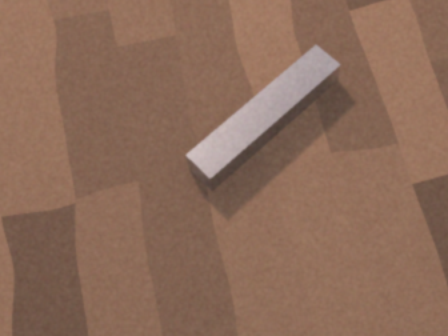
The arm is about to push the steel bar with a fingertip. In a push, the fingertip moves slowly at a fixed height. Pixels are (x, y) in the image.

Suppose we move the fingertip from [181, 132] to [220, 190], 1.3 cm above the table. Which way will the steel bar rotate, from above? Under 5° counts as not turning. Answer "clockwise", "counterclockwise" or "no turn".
counterclockwise
